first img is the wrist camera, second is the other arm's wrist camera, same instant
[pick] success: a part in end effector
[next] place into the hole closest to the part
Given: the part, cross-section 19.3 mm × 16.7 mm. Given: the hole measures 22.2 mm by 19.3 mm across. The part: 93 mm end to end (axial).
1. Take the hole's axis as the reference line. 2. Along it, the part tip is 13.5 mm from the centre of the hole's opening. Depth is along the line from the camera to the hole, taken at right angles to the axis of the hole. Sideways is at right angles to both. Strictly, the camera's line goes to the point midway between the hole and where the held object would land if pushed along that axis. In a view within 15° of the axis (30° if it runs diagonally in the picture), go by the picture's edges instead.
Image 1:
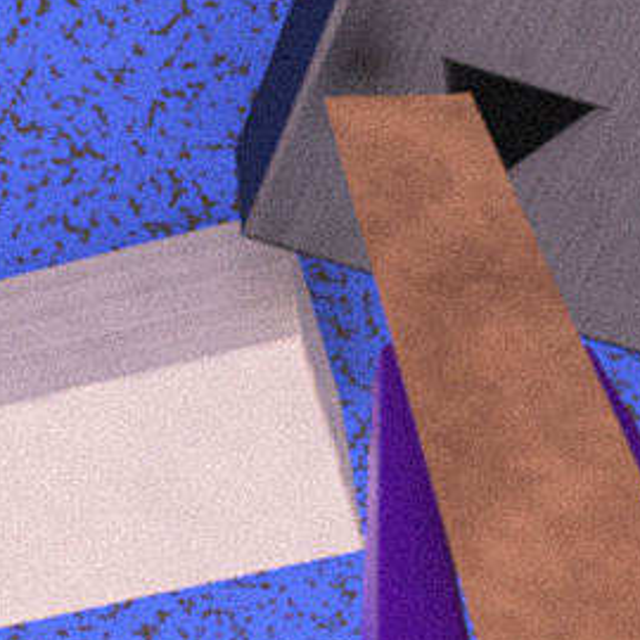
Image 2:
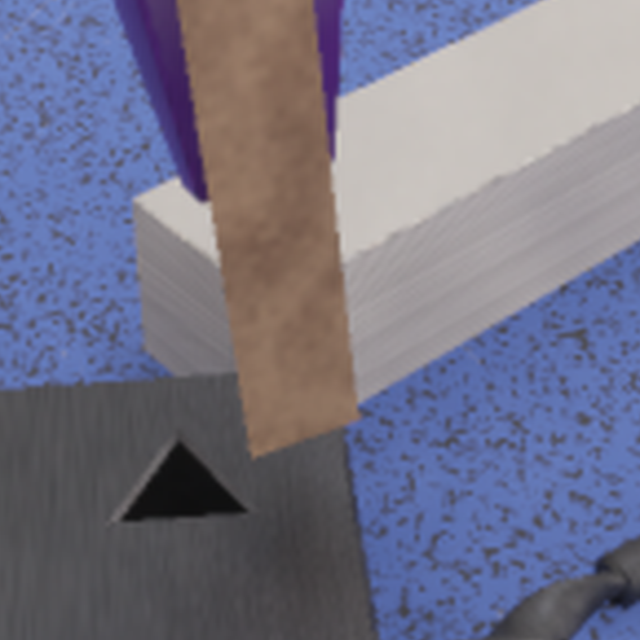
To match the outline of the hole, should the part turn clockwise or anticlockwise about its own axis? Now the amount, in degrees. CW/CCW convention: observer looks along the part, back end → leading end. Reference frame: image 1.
18 degrees clockwise
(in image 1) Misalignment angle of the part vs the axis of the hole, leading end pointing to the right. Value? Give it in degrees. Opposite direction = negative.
0
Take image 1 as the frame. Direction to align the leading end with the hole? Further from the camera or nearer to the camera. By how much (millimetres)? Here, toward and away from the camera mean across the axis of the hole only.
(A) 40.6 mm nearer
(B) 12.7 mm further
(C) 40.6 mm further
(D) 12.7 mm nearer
B
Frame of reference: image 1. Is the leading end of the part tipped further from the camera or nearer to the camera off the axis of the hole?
Nearer
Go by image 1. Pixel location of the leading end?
[393, 131]
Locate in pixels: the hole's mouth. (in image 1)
[505, 128]
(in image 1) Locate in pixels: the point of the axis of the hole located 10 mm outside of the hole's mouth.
[520, 159]
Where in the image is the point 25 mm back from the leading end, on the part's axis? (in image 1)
[432, 244]
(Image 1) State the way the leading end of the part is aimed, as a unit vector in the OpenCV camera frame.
[-0.04, -0.54, 0.84]
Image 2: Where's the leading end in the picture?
[292, 420]
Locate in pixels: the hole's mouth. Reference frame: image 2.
[181, 486]
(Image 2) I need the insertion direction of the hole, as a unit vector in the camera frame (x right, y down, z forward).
[0.02, 0.70, 0.71]
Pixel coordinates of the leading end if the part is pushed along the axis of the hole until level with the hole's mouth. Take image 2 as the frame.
[292, 477]
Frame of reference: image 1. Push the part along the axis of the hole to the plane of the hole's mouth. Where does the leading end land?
[380, 91]
